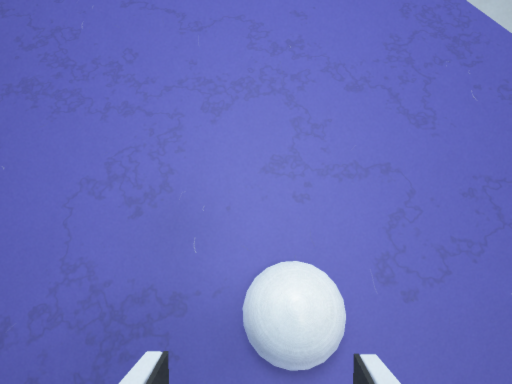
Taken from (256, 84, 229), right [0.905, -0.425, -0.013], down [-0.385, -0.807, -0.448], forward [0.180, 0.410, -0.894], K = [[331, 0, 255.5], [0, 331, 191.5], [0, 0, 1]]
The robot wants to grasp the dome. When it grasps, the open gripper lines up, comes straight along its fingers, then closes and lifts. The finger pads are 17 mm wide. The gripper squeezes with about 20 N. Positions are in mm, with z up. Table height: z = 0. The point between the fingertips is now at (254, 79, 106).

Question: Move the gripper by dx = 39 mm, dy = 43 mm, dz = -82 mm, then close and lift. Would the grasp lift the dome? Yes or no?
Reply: No

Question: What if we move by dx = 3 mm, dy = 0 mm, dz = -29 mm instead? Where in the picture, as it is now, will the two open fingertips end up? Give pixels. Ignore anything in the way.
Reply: (193, 368) and (340, 370)

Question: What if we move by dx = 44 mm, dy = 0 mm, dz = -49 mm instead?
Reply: (280, 326) and (404, 328)

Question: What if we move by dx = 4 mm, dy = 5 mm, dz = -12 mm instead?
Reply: (182, 353) and (346, 355)

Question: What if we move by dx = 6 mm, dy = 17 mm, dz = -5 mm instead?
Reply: (171, 318) and (336, 320)

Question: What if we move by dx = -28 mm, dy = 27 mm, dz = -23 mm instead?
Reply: (98, 336) and (244, 338)
